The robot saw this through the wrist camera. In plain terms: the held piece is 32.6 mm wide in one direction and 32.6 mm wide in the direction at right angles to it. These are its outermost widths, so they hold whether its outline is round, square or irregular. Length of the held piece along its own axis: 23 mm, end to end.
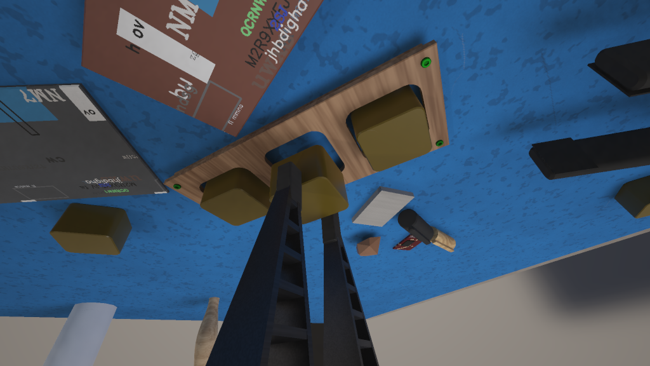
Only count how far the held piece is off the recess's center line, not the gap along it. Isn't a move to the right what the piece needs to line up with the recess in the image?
No
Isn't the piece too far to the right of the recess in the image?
Yes
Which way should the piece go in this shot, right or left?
It should go left.
